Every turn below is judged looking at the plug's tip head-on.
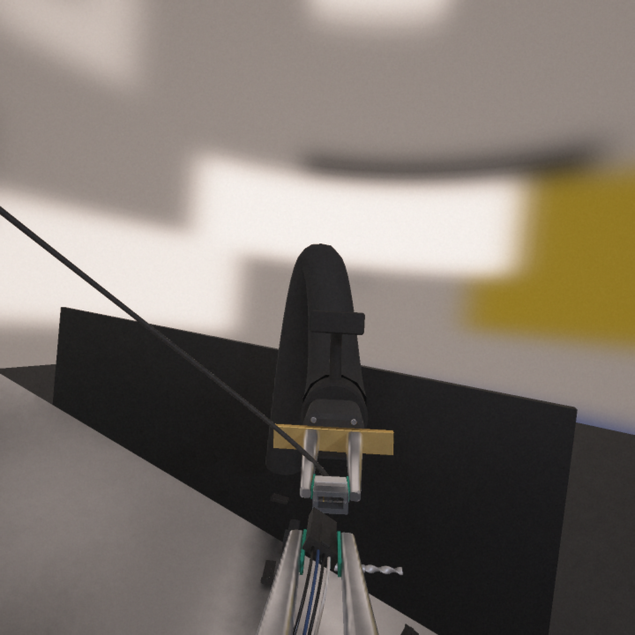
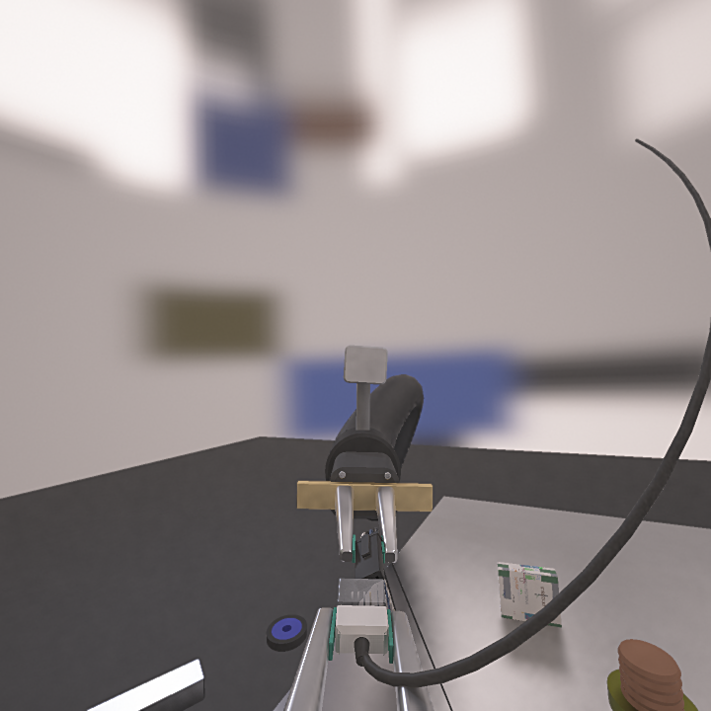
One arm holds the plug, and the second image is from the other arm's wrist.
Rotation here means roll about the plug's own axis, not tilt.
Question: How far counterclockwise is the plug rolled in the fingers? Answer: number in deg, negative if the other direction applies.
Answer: 29
